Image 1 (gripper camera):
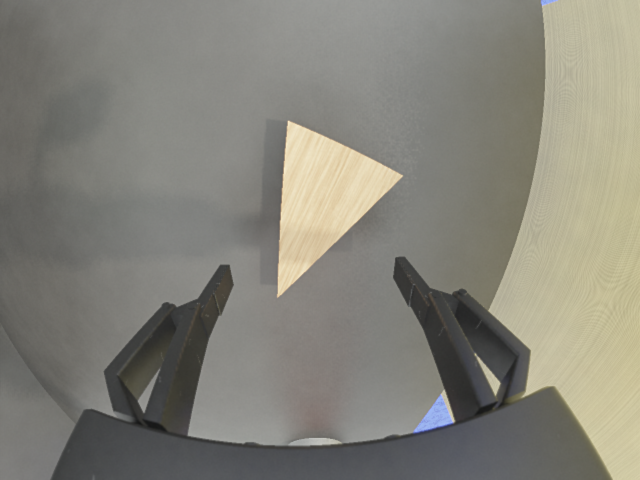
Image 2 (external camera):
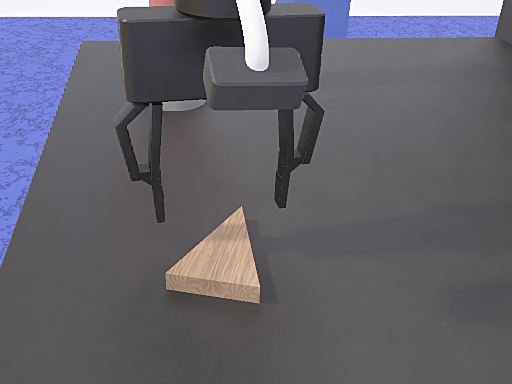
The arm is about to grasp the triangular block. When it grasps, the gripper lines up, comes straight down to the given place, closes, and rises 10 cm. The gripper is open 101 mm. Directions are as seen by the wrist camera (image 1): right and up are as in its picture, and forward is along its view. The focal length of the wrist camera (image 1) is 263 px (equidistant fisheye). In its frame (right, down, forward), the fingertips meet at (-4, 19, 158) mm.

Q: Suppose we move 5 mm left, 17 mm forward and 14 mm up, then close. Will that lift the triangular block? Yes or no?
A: Yes

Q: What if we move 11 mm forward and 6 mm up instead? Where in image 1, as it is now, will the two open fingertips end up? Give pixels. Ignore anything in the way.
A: (236, 264) and (389, 257)

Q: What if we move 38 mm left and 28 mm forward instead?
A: (198, 268) and (331, 264)
